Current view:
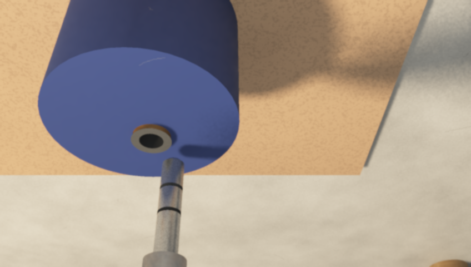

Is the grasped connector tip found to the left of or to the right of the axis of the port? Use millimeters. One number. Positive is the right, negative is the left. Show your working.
Tip at [173, 161], port at [151, 141]
Gap along the axis ≈ 2.6 mm
Pushed straight in, it lands at [174, 154]
Its miss has a component of 24.3 px to the right
Scale that way ≈ 3.52 px/mm
Offset = 24.3 / 3.52 = 6.9 mm
Answer: 6.9
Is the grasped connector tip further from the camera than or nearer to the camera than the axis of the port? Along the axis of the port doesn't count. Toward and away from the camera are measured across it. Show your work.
Tip at [173, 161], port at [151, 141]
Gap along the axis ≈ 2.6 mm
Pushed straight in, it lands at [174, 154]
Its miss has a component of 11.2 px further from the camera
Scale that way ≈ 2.07 px/mm
Offset = 11.2 / 2.07 = 5.4 mm
Answer: further
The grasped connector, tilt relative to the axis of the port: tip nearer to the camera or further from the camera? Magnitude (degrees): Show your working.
If it were straight, the grasped connector would be seen about 55° from end-on
It's seen about 55° from end-on
Its back end leans 55 - 55 = 0°
Answer: 0°
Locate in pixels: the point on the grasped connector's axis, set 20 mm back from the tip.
[168, 224]
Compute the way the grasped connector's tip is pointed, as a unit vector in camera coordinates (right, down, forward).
[0.00, -0.78, 0.62]
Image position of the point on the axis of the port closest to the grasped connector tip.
[150, 148]
